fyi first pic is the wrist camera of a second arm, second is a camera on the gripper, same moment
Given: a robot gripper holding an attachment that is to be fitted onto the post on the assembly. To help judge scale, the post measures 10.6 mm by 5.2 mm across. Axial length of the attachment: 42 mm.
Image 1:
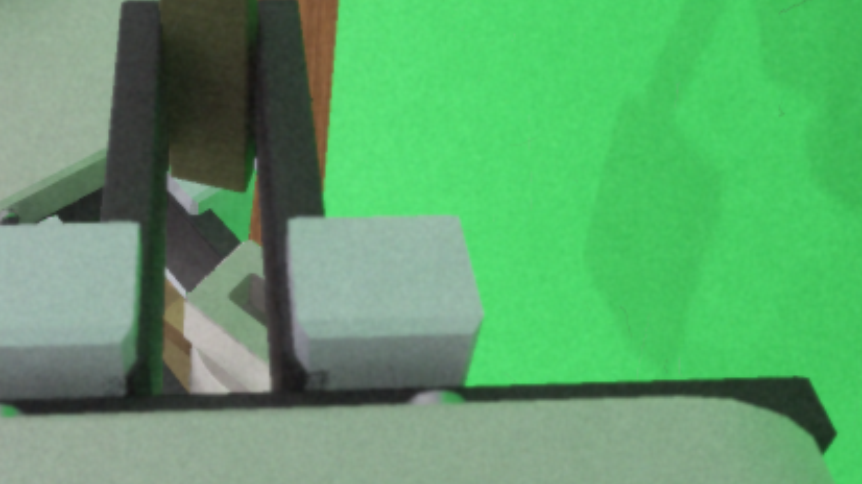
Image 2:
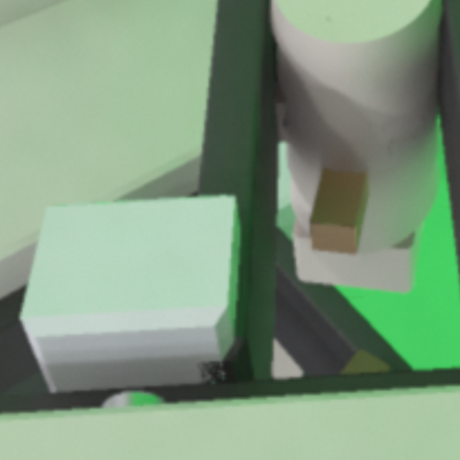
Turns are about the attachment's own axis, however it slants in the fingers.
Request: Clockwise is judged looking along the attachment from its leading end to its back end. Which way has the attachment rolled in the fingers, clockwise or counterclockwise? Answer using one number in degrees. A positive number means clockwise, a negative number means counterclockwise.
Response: -12
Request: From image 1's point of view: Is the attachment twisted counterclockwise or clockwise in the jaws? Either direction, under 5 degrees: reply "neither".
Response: counterclockwise
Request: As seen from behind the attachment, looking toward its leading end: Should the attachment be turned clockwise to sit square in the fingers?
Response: no
